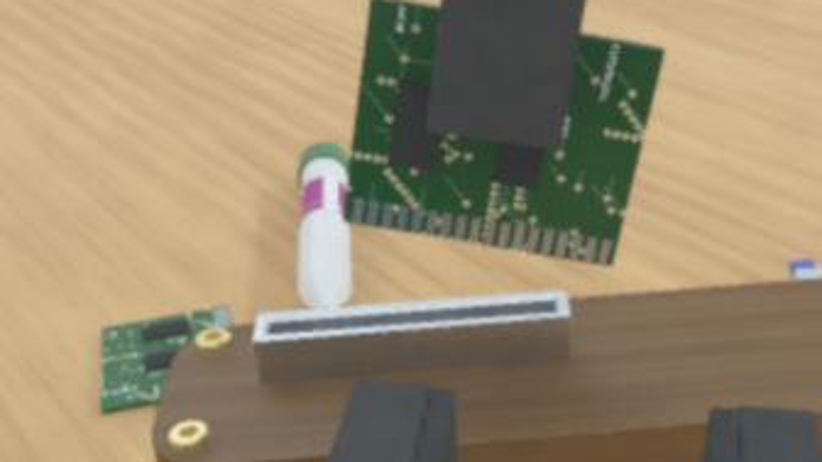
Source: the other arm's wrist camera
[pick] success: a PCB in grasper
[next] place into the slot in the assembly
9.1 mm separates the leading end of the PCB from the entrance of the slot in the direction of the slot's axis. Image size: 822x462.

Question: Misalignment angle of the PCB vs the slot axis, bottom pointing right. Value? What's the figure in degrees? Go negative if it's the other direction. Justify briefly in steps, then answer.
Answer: Bottom at (478, 242)
10 mm back along its center line: (490, 177)
If it were straight, that would be at (474, 176)
The difference has a component of 16.3 px right
At about 7.48 px/mm, that's 16.3 / 7.48 = 2.2 mm
Its top leans asin(2.2 / 10) = 13° that way, so its bottom points left
=> -13

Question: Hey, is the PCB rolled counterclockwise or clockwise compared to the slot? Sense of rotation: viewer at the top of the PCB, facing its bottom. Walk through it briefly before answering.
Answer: Across its bottom, its midline runs from (342, 219) to (611, 264)
Matched to the slot, that would run from (341, 226) to (610, 258)
So it's rolled about 6° clockwise
=> Clockwise

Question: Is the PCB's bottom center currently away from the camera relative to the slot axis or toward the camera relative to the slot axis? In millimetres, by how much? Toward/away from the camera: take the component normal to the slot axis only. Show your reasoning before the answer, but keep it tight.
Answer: Bottom at (478, 242), slot at (413, 315)
Gap along the axis ≈ 9.1 mm
Pushed straight in, it lands at (482, 299)
Its miss has a component of 10.1 px away from the camera
Scale that way ≈ 3.64 px/mm
Offset = 10.1 / 3.64 = 2.8 mm
=> Away, 2.8 mm
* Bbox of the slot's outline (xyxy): [266, 296, 557, 333]
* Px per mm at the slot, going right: 7.3
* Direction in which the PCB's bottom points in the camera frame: [-0.18, 0.87, 0.45]
